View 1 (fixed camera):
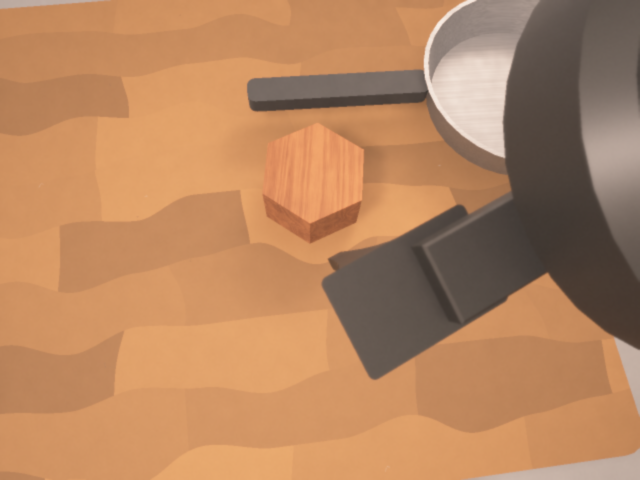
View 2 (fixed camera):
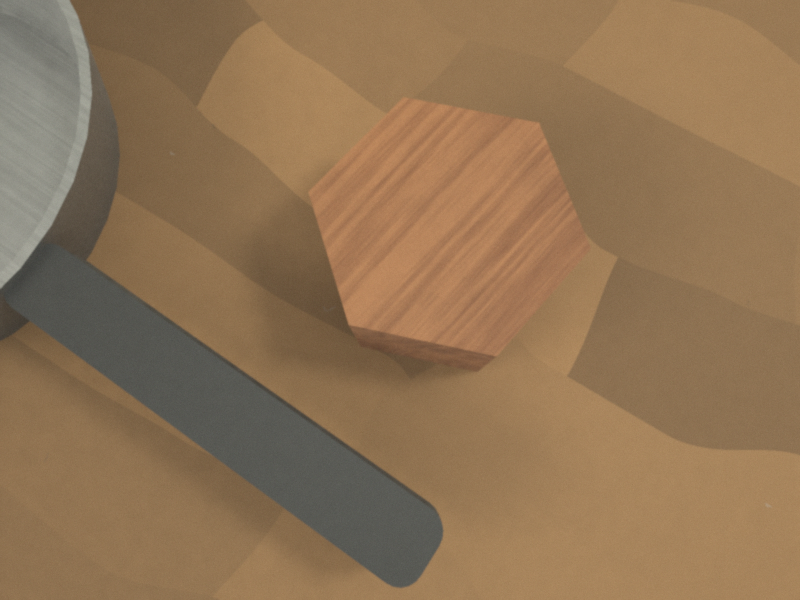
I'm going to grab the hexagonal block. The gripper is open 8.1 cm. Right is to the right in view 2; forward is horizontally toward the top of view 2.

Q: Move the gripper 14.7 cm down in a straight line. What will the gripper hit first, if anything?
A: Nothing
